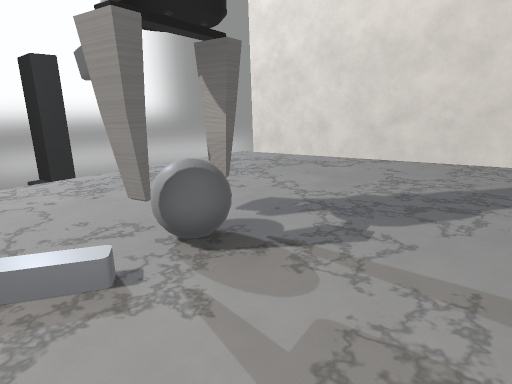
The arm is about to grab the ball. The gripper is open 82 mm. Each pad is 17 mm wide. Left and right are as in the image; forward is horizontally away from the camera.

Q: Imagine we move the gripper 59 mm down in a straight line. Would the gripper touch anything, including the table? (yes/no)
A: yes
